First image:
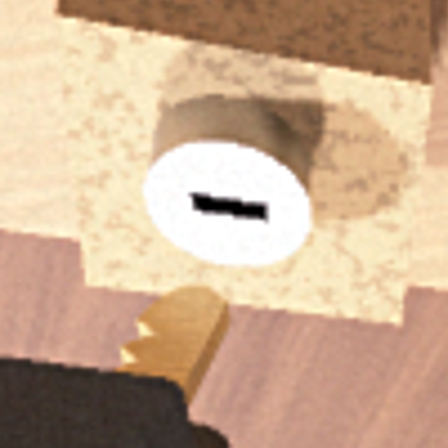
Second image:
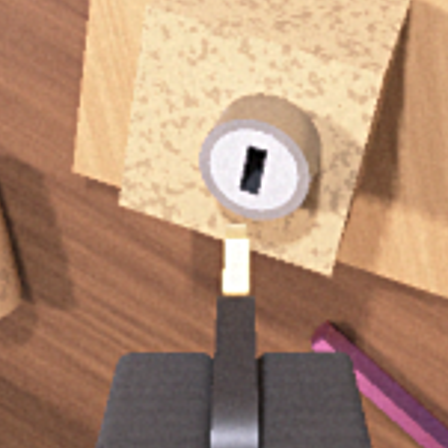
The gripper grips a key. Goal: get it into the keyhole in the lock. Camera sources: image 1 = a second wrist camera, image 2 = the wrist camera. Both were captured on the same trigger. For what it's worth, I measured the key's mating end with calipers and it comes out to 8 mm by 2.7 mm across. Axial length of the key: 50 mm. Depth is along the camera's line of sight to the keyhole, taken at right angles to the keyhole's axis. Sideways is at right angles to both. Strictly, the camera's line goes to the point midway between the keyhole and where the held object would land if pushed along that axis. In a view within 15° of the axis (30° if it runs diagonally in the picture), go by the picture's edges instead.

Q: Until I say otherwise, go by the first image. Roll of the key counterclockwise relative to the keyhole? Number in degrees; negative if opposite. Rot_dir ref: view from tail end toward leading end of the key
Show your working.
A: Across its leading end, its midline runs from (186, 295) to (209, 296)
Matched to the keyhole, that would run from (185, 293) to (209, 298)
So it's rolled about 10° counterclockwise
Final answer: 10
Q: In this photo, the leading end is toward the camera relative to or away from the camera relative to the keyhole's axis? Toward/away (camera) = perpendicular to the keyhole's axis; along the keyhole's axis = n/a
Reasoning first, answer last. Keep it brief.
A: The first image: leading end at (197, 296), keyhole at (229, 207)
The second image: leading end at (236, 231), keyhole at (253, 170)
Let g be the gap along the axis, d the offset away from the first image's camera, and s the offset to the right in the first image
s ≈ -2.6 mm
In the first image it looks 9.8 mm out along the axis: 0.66 g + 0.75 d + 0.01 s = 9.8
In the second image it looks 1.8 mm across the axis (right is positive): -0.99 d + 0.17 s = 1.8
Solving: g = 17.5 mm, d = -2.3 mm
Final answer: toward
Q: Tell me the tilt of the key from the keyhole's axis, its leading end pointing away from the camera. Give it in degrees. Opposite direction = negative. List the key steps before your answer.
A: Leading end at (197, 296)
10 mm back along its center line: (172, 340)
If it were straight, that would be at (191, 365)
The difference has a component of 17.2 px toward the camera
At about 6.66 px/mm, that's 17.2 / 6.66 = 2.6 mm
Its tail end leans asin(2.6 / 10) = 15° that way, so its leading end points away from the camera
Final answer: 15
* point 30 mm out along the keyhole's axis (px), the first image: (215, 402)
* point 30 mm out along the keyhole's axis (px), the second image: (183, 302)
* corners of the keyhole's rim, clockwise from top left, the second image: (247, 143), (268, 150), (258, 196), (238, 189)
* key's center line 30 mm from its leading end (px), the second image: (235, 384)
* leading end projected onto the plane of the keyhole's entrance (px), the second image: (271, 162)
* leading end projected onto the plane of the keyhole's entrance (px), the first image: (206, 186)
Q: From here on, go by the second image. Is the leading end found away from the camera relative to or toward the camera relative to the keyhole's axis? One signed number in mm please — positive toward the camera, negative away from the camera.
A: 2.9
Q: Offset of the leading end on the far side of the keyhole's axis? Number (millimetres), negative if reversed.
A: -2.9
